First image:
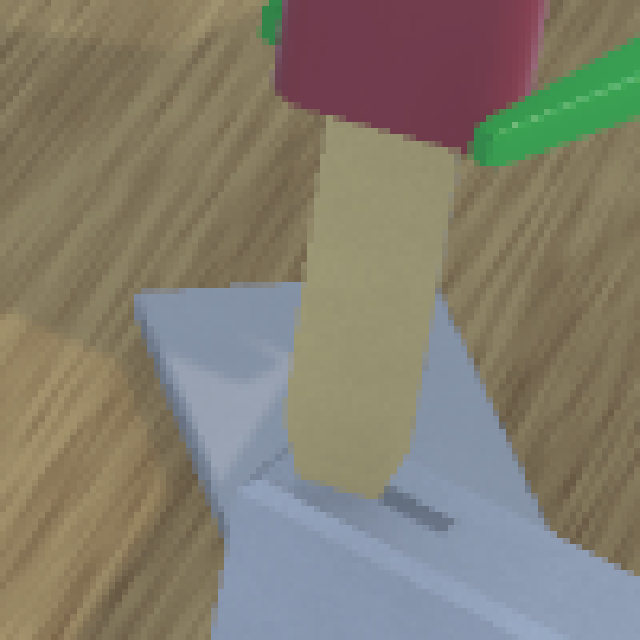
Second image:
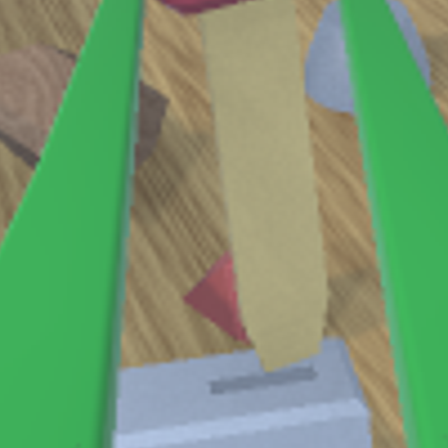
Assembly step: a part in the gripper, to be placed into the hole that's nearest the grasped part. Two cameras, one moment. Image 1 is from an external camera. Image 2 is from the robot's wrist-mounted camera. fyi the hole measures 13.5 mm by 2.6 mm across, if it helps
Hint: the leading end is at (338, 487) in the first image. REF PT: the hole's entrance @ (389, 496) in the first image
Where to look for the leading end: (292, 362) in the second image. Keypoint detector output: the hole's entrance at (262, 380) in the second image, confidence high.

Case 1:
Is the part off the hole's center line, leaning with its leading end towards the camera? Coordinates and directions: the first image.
No
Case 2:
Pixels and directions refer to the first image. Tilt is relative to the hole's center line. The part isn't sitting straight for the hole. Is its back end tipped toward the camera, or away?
Toward
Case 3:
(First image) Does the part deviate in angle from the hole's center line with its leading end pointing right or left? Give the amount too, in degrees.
1° right
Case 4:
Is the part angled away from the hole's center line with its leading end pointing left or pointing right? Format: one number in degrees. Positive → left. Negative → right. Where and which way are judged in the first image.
-1
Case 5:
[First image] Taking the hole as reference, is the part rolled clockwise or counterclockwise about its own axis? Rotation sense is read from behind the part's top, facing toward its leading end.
Counterclockwise
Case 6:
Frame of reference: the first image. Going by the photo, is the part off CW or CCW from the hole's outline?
It's off 17° CCW.
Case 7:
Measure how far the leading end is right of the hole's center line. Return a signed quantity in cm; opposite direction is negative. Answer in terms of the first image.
-0.48
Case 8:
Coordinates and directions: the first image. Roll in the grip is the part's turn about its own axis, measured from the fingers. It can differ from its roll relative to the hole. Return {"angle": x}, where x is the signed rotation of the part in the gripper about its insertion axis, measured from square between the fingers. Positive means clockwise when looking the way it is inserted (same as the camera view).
{"angle": -24}
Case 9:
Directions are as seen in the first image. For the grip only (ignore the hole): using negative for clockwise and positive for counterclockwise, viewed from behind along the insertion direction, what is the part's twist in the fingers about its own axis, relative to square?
24°
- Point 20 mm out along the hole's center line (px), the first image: (422, 330)
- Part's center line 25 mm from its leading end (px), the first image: (367, 305)
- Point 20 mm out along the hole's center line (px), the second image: (254, 249)
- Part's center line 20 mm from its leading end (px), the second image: (273, 221)
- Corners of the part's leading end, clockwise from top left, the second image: (264, 371), (317, 351), (319, 353), (266, 373)
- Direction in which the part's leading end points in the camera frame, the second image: [0.13, 0.95, 0.28]
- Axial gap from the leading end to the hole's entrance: 0.02 cm
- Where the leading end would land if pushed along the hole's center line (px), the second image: (292, 363)
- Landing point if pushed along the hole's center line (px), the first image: (338, 488)
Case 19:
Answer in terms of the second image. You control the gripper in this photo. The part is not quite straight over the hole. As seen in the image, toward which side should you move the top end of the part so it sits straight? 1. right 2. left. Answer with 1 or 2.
1
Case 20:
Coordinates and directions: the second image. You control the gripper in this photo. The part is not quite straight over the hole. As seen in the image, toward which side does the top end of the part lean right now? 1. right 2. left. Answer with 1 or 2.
2
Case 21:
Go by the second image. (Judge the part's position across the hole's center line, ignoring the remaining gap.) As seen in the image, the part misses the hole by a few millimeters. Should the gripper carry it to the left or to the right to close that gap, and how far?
To the left, 3.9 mm
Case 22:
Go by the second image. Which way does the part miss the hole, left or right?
right
